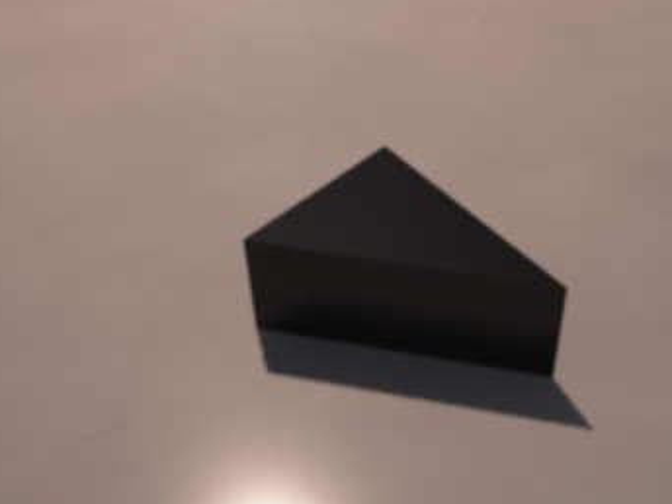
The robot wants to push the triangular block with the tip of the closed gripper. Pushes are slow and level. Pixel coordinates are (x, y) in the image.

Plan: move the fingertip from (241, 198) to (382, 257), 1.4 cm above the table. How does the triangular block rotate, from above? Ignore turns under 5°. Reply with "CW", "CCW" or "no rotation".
no rotation
